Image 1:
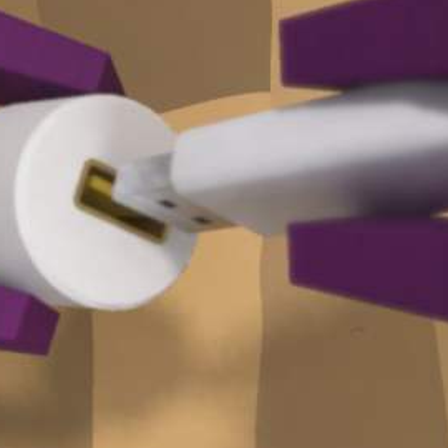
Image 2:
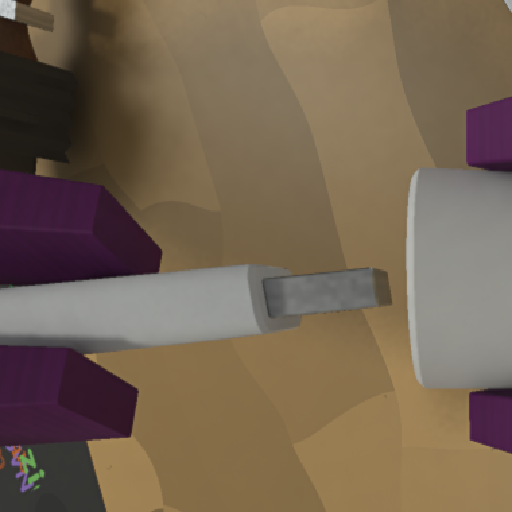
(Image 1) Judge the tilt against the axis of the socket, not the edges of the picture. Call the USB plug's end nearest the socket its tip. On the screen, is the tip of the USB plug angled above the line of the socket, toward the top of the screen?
No
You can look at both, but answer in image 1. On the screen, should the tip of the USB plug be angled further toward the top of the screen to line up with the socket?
Yes
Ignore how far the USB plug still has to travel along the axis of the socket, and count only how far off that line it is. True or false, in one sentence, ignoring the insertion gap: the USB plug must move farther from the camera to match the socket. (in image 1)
False, it must not move farther from the camera.
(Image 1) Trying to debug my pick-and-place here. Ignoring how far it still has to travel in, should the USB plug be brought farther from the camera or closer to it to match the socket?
Closer
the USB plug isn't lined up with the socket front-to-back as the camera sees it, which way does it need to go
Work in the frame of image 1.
forward, toward the camera
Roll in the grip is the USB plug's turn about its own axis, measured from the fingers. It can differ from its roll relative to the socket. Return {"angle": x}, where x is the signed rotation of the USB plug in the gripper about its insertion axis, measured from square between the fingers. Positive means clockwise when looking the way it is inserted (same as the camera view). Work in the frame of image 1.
{"angle": 25}
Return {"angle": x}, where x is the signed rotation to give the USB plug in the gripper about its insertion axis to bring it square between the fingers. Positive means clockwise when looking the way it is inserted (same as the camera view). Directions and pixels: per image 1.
{"angle": -25}
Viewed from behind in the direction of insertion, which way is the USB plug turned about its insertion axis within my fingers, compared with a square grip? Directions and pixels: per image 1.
Clockwise
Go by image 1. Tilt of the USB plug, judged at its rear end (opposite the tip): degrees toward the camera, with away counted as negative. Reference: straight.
-3°
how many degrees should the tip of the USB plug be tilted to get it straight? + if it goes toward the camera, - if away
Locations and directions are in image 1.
-3°
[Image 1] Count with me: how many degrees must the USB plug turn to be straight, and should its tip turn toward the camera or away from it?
3 degrees, away from the camera.
